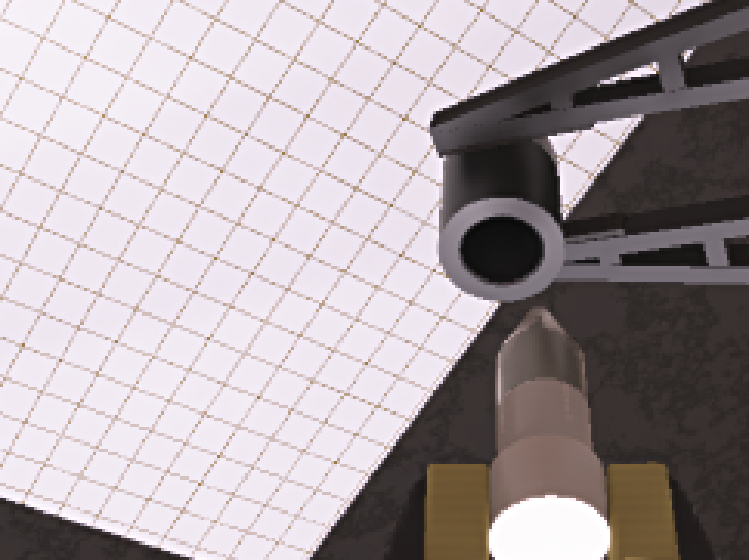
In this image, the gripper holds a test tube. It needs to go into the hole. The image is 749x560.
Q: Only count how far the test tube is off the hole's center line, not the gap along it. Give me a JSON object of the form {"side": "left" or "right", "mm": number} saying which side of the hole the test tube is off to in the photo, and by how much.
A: {"side": "right", "mm": 4.4}

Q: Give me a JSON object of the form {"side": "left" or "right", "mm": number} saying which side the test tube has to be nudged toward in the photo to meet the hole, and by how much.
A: {"side": "left", "mm": 4.4}

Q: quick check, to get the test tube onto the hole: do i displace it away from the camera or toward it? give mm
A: away from the camera, 2.5 mm

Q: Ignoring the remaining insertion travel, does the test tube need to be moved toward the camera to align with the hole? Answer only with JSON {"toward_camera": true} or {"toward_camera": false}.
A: {"toward_camera": false}

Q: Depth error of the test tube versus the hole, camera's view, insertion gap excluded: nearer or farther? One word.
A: nearer
